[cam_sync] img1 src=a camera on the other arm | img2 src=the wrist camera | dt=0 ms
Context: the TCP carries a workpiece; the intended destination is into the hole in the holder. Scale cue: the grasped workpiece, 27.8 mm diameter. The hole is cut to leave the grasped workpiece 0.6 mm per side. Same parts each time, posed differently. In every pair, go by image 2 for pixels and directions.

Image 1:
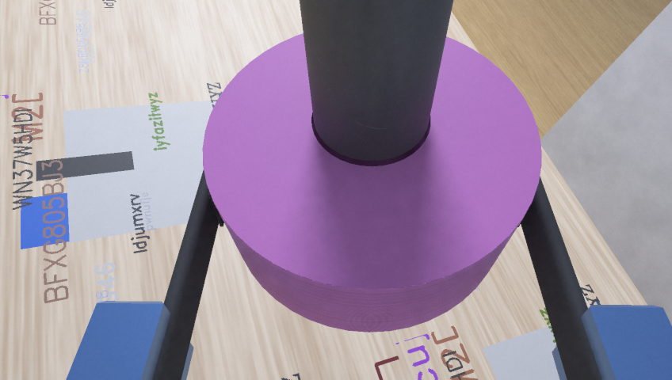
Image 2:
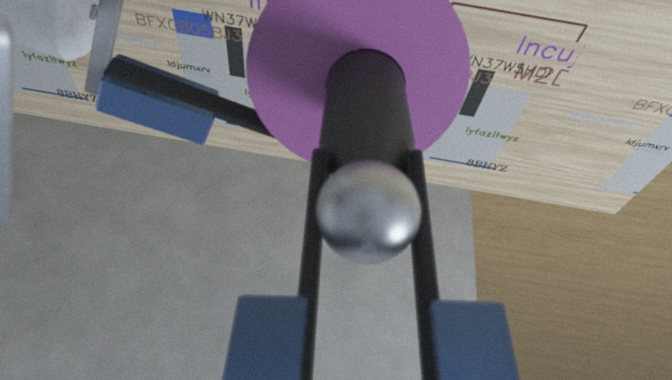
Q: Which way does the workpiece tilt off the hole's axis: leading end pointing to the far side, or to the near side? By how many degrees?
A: 0°
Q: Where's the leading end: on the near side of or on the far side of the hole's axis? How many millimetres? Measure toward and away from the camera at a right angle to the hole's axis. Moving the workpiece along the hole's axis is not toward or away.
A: 0.0 mm
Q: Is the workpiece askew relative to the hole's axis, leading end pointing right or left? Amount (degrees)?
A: 0°
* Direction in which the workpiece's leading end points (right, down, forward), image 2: [0.04, -0.61, 0.79]

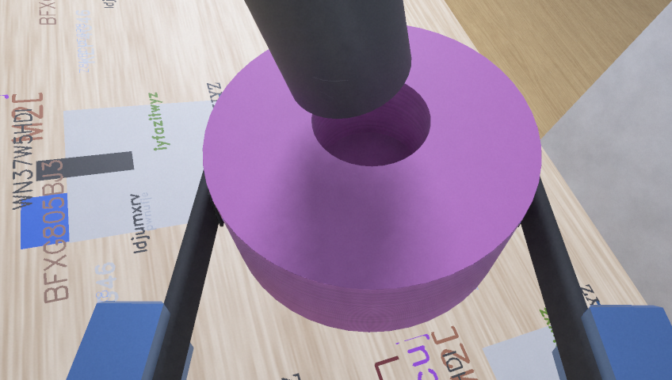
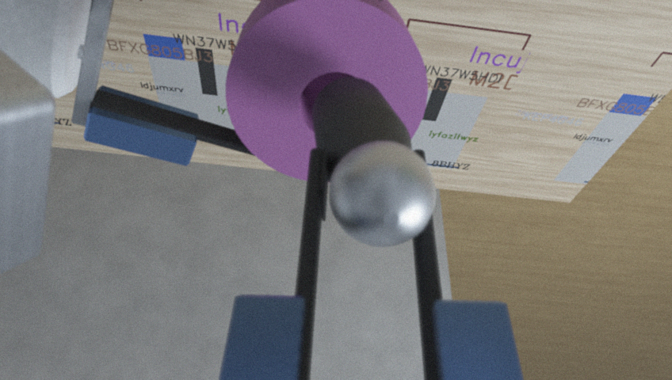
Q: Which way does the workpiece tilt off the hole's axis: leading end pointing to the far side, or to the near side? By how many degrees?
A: 12° to the far side
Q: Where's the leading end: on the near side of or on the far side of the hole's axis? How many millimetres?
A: 2.9 mm to the near side
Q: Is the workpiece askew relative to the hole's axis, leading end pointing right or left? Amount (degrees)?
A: 4° left
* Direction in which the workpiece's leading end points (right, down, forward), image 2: [-0.08, -0.42, 0.90]
